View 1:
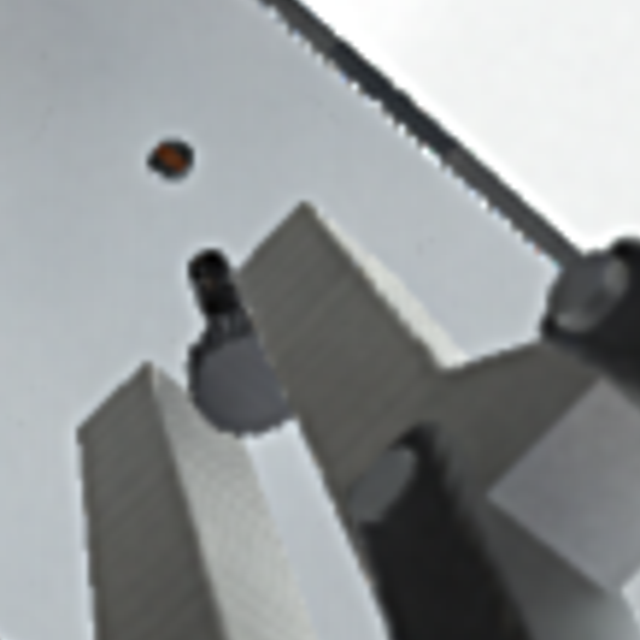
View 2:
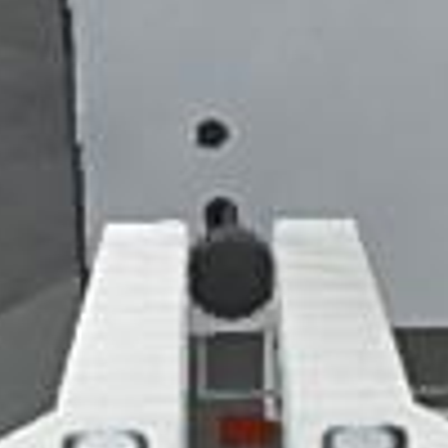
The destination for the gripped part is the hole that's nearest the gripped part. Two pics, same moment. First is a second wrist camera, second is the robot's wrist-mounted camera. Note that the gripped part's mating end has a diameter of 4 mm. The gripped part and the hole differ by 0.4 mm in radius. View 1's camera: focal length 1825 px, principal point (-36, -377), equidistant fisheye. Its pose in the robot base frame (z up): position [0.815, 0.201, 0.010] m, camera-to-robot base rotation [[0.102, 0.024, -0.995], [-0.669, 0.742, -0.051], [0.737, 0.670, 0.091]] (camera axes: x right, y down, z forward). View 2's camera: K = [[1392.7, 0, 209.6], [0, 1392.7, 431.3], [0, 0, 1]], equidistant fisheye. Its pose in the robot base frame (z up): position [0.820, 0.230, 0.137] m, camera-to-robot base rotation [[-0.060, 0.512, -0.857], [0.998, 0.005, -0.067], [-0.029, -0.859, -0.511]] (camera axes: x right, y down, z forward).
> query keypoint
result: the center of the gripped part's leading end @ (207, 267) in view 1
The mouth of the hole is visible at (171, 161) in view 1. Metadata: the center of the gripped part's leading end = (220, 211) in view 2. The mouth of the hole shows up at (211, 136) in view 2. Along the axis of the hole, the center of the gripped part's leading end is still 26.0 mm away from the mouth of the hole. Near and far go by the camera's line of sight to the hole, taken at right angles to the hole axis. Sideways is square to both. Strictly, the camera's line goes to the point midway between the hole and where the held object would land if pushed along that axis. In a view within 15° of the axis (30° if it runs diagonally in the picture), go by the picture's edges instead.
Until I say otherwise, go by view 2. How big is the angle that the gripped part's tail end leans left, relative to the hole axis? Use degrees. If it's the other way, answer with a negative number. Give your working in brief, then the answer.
Leading end at (220, 211)
20 mm back along its center line: (231, 277)
If it were straight, that would be at (221, 282)
The difference has a component of 10.0 px right
At about 9.57 px/mm, that's 10.0 / 9.57 = 1.0 mm
Its tail end leans asin(1.0 / 20) = 3° that way, so its leading end points left
So: -3

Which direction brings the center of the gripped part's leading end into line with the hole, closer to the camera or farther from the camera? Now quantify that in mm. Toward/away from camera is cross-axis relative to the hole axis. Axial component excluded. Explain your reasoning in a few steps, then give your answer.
View 2: leading end at (220, 211), hole at (211, 136)
View 1: leading end at (207, 267), hole at (171, 161)
Let g be the gap along the axis, d the offset away from view 2's camera, and s the offset to the right in view 2
s ≈ 1.1 mm
In view 2 it looks 8.9 mm out along the axis: 0.32 g + 0.95 d - 0.01 s = 8.9
In view 1 it looks 9.9 mm out along the axis: 0.39 g - 0.87 d + 0.32 s = 9.9
Solving: g = 25.9 mm, d = 0.6 mm
So: 0.6 mm closer

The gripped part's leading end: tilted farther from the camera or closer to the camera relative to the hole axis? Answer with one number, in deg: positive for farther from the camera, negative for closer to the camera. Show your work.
Leading end at (220, 211)
20 mm back along its center line: (231, 277)
If it were straight, that would be at (221, 282)
The difference has a component of 4.6 px closer to the camera
At about 8.69 px/mm, that's 4.6 / 8.69 = 0.5 mm
Its tail end leans asin(0.5 / 20) = 1° that way, so its leading end points farther from the camera
So: 1
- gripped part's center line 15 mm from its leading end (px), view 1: (239, 350)
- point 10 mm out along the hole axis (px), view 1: (189, 197)
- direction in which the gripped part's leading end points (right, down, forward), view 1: [-0.05, -0.12, 0.99]
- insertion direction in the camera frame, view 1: [-0.06, -0.07, 1.00]
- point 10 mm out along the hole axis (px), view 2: (211, 160)
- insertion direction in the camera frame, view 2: [0.00, -0.51, 0.86]
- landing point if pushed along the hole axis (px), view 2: (219, 140)
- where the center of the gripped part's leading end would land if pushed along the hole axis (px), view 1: (159, 164)
